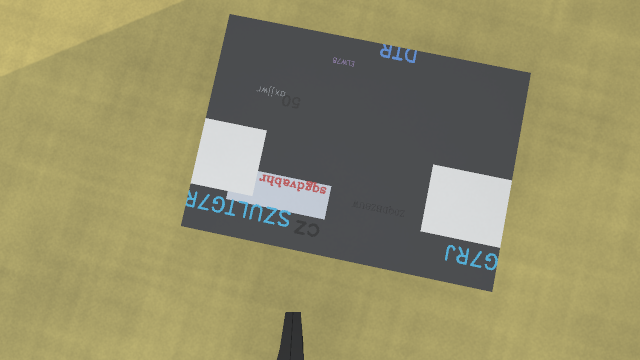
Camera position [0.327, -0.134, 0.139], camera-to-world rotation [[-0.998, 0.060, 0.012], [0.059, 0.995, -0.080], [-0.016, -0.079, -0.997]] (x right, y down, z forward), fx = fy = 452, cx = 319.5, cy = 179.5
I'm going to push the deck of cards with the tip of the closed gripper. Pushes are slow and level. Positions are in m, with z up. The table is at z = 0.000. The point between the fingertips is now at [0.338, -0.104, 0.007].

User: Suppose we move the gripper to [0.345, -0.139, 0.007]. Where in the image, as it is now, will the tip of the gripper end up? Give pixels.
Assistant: [264, 204]

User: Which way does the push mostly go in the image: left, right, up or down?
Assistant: up

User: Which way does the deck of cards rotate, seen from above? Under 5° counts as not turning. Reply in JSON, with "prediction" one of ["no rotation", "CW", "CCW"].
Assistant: {"prediction": "CW"}

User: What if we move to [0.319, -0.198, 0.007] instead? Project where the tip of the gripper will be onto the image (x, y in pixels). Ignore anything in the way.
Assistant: [340, 3]
